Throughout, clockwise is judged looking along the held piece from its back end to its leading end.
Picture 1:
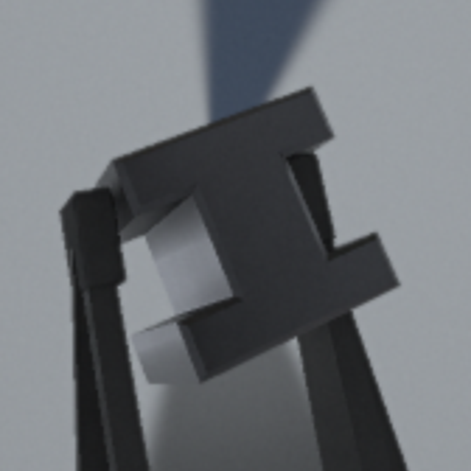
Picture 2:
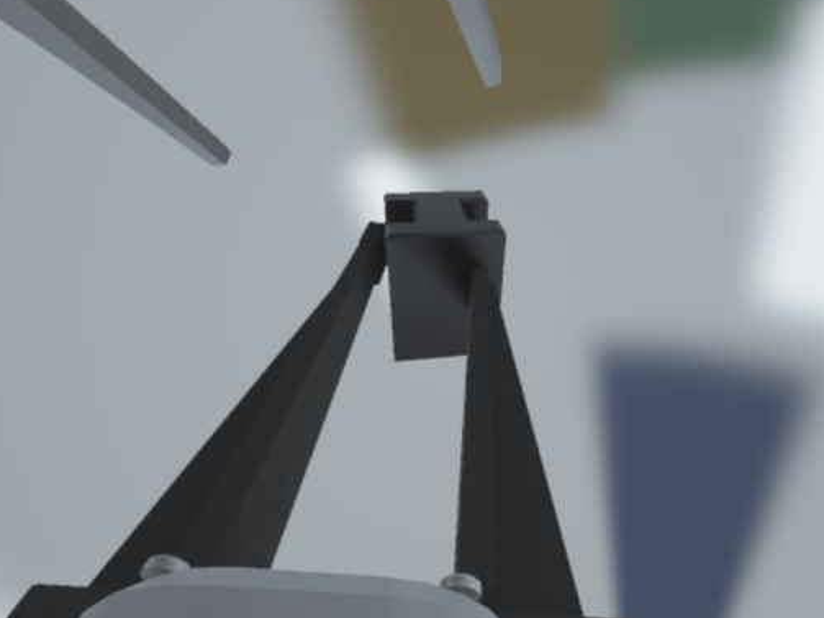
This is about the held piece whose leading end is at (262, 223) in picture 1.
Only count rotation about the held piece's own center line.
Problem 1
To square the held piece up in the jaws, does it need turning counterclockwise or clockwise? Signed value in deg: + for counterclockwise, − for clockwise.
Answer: +11.6
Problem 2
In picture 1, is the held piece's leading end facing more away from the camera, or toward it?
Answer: Toward
